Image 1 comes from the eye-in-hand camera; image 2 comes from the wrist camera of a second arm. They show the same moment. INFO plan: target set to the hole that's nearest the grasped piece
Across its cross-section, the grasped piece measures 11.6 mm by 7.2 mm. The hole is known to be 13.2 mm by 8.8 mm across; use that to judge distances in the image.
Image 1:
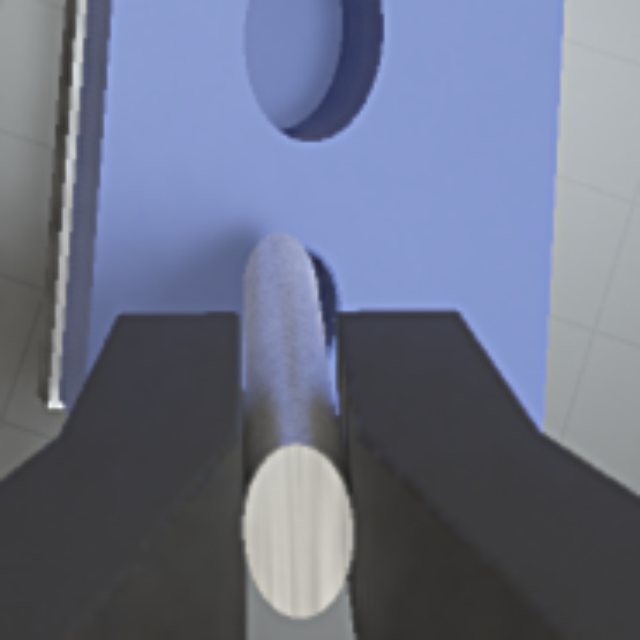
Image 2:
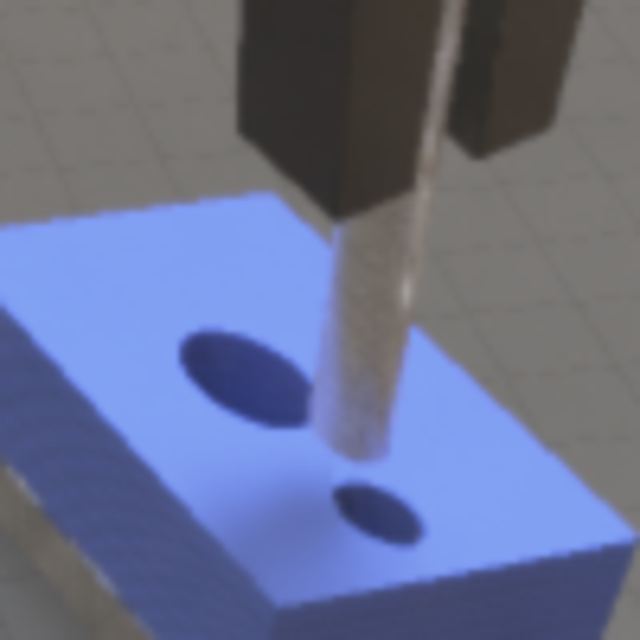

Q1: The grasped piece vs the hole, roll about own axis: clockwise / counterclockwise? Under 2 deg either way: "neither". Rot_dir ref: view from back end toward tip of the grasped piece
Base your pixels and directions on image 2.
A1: Counterclockwise

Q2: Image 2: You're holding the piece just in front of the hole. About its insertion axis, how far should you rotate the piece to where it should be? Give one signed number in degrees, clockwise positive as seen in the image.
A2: +6°

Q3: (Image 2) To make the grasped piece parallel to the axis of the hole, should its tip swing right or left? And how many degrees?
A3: Left, 5 deg

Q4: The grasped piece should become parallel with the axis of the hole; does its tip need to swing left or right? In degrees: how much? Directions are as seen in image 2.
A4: Left, 5 deg

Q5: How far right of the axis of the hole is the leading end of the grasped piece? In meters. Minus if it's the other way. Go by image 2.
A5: -0.0056

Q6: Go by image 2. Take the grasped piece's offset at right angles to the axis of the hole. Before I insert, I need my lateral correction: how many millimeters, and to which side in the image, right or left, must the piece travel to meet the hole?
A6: 5.6 mm, right

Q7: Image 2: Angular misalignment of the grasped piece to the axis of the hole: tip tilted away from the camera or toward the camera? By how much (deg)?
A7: Away, 13 deg

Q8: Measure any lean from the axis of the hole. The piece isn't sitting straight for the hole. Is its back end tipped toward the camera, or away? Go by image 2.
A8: Toward
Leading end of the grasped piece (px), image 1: (280,291)
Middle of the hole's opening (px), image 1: (297,315)
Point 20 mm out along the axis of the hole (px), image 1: (352,353)
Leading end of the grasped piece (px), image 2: (349,431)
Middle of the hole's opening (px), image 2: (379,511)
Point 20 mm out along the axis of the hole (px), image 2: (426,355)
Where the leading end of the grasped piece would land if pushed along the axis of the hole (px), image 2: (330,499)
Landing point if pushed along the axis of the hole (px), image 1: (258,277)
